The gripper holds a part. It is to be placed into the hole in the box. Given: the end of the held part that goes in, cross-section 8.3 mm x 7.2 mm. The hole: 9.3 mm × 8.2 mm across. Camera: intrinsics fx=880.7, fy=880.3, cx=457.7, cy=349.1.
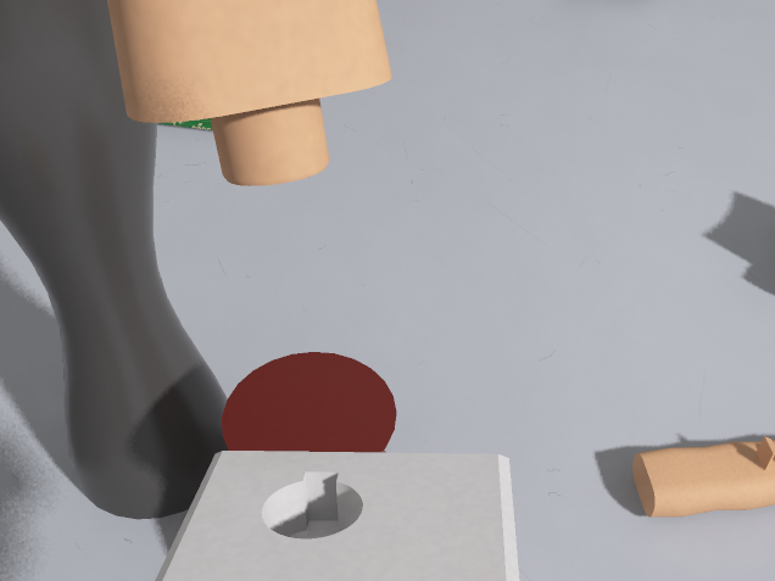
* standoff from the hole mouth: 27.9 mm
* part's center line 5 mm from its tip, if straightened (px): (271,95)

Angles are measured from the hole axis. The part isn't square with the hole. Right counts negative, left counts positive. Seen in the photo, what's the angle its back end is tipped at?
6°
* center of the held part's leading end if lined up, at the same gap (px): (288,169)
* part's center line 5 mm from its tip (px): (263,95)

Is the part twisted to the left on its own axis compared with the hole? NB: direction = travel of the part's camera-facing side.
no

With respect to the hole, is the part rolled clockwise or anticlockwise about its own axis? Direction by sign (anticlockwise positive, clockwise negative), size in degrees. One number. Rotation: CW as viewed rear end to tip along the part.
28
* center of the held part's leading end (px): (277,171)
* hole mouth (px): (312,507)
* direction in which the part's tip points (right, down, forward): [0.09, 0.89, 0.45]
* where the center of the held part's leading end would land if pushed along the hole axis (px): (303,511)
